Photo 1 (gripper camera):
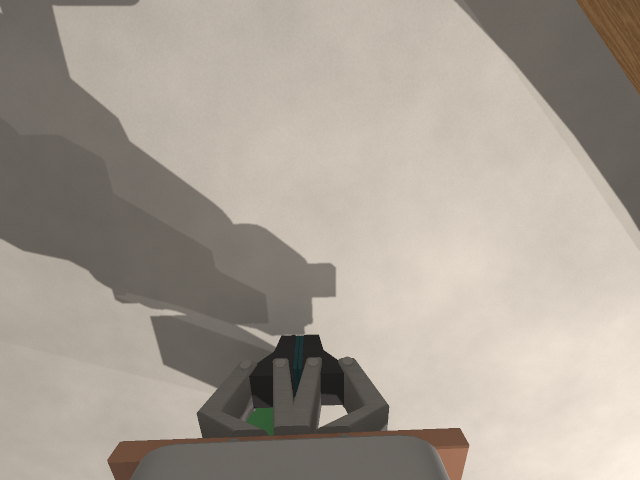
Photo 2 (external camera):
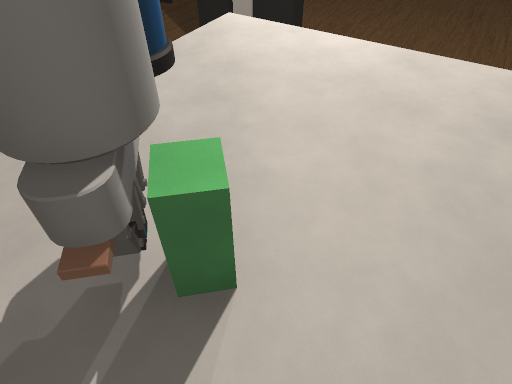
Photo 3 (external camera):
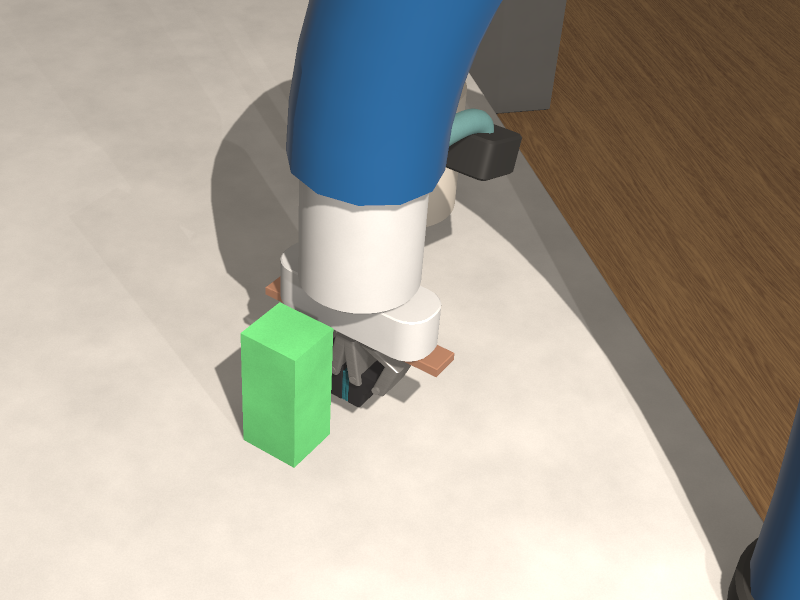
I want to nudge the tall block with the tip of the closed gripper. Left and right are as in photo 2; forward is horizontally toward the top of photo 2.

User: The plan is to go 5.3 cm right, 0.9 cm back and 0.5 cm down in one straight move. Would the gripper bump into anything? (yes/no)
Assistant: yes
